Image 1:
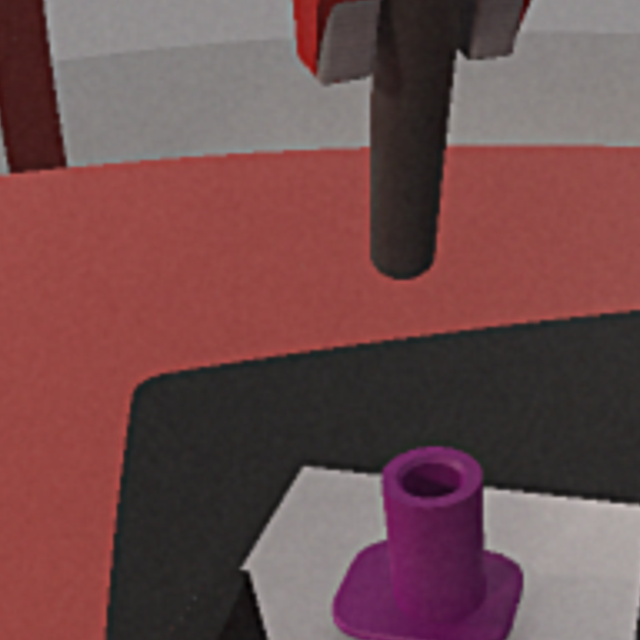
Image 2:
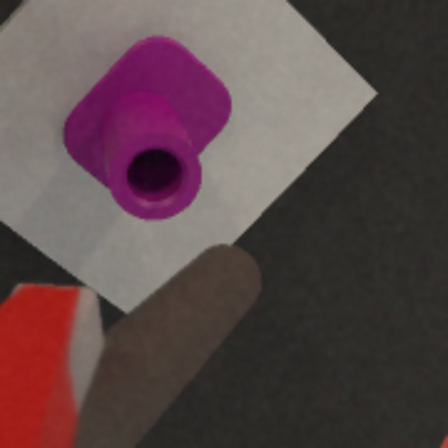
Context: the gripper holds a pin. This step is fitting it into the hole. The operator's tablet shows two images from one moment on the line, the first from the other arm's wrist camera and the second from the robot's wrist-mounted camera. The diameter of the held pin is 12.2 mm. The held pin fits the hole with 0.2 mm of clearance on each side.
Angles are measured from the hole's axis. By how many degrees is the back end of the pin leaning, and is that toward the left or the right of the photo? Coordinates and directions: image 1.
3°, toward the right.

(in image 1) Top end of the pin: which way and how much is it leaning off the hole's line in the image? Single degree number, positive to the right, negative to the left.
3°

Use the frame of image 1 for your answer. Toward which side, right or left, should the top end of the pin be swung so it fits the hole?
left

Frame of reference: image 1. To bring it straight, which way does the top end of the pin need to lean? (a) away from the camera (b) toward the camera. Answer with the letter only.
a

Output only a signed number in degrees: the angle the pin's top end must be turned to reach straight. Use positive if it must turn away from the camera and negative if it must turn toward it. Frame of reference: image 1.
31

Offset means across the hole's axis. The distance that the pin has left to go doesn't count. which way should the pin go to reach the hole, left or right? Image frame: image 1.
right

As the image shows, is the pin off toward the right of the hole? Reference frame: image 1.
No

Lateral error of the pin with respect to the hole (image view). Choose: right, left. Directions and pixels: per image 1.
Left

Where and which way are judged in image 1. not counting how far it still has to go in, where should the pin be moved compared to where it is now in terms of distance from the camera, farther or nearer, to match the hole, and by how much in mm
nearer, 5.4 mm

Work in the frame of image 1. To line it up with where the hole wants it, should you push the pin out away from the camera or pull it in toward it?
Pull in
